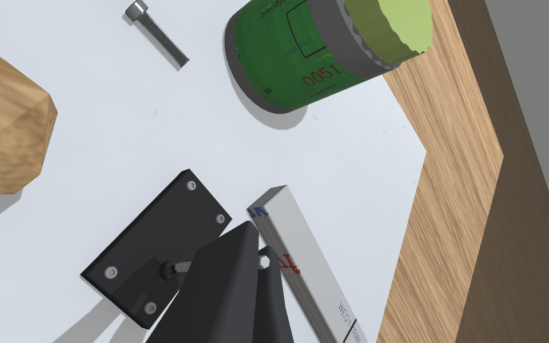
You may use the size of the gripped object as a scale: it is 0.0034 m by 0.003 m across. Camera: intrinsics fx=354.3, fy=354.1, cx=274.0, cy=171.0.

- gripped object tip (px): [178, 267]
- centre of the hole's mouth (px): [172, 270]
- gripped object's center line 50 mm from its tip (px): [257, 262]
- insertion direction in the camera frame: [-0.69, 0.18, 0.71]
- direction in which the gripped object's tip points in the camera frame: [-0.61, 0.23, 0.76]
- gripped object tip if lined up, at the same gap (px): [185, 270]
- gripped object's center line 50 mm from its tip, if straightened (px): [273, 270]
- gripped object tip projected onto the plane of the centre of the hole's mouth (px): [166, 266]
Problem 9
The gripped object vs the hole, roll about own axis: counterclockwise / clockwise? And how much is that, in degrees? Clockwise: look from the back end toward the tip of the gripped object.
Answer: Can't tell exactly from this view: probably between 23° clockwise and 6° counterclockwise. I'd look again from closer, or from another side.
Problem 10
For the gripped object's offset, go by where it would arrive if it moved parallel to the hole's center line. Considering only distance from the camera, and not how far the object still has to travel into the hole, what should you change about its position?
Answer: Move it farther from the camera
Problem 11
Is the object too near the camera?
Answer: Yes
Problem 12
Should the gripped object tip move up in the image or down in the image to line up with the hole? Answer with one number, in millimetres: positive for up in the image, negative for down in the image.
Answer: -1.2
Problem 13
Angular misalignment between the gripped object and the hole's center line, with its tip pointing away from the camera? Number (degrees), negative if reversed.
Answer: 6
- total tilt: 6°
